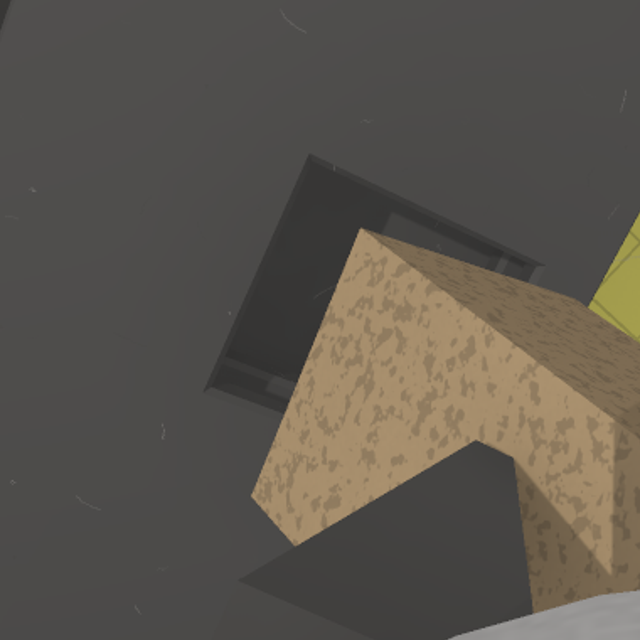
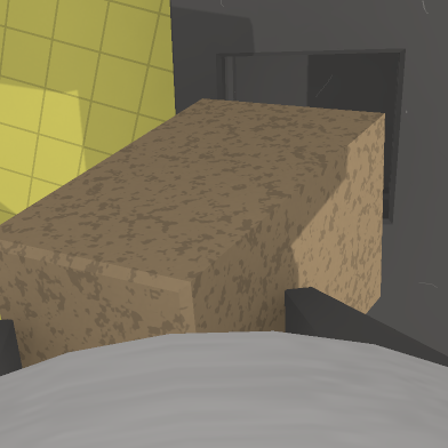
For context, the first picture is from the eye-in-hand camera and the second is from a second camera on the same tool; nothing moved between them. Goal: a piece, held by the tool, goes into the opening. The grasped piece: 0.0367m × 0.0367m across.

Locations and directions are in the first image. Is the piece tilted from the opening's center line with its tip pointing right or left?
Left
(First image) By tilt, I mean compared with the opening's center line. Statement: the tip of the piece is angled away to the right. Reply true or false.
false
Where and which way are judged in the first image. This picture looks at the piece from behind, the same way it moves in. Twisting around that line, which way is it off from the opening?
Counterclockwise.
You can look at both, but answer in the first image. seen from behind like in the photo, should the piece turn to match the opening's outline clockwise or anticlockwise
clockwise
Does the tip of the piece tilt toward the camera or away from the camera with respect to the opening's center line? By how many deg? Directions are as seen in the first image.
13° toward
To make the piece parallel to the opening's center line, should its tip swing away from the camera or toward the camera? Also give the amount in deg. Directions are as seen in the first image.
13° away
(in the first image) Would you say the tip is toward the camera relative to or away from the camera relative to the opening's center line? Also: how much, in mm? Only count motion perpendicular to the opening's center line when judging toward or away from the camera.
1 mm toward
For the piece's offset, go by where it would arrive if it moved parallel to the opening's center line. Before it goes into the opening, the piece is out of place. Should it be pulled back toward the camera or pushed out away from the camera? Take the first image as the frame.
Pushed out
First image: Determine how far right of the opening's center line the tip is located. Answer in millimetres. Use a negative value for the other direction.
1
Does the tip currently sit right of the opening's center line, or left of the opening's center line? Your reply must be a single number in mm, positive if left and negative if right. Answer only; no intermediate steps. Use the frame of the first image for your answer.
-1
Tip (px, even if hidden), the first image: [415, 388]
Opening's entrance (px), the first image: [376, 328]
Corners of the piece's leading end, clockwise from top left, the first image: [359, 236], [559, 300], [460, 513], [258, 484]
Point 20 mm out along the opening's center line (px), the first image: [399, 380]
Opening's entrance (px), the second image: [305, 140]
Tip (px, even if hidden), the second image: [293, 194]
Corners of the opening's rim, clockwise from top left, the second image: [220, 58], [400, 53], [388, 220], [224, 216]
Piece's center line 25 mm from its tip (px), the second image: [230, 249]
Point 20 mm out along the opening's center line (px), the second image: [297, 172]
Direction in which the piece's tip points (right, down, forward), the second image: [0.59, -0.48, 0.64]
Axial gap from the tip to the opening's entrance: 27 mm
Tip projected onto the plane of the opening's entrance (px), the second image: [305, 149]
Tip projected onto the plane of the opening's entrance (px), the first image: [382, 317]
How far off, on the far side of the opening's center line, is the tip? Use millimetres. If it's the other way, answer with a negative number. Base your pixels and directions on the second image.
2
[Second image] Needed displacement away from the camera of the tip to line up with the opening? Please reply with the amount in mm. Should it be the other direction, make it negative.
-2
